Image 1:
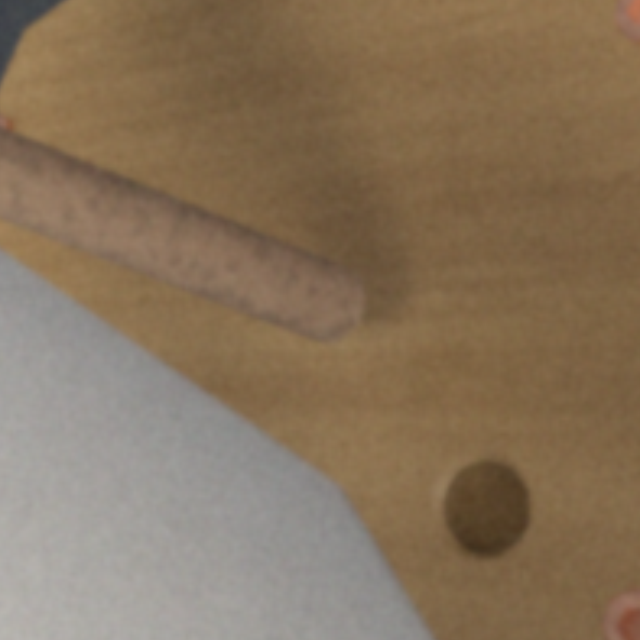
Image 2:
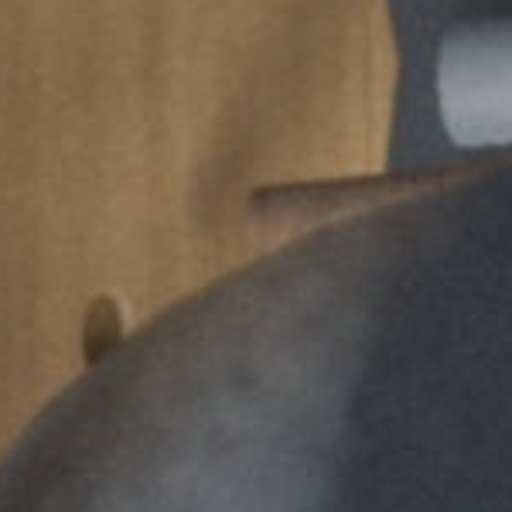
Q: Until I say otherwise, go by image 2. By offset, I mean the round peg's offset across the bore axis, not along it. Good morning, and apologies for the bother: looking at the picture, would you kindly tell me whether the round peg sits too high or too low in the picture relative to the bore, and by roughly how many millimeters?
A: Too high, by 7.9 mm

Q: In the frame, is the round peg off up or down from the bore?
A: up

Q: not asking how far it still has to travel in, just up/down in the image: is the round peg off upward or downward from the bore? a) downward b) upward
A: b

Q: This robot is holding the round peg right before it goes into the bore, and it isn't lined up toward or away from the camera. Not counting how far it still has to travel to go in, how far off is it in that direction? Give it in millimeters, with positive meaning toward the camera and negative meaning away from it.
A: -10.9 mm
